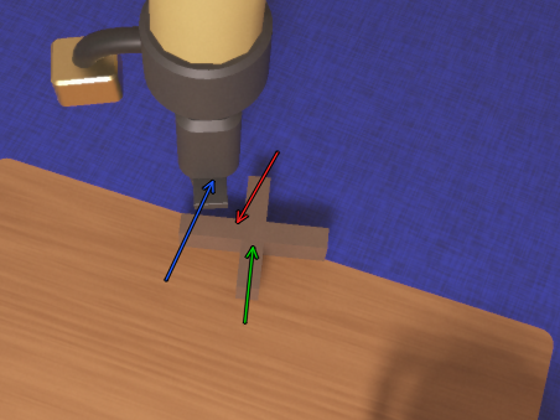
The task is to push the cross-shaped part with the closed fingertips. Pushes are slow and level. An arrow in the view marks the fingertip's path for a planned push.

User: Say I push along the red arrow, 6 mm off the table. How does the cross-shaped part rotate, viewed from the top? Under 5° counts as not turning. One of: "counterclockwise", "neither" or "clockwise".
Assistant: counterclockwise
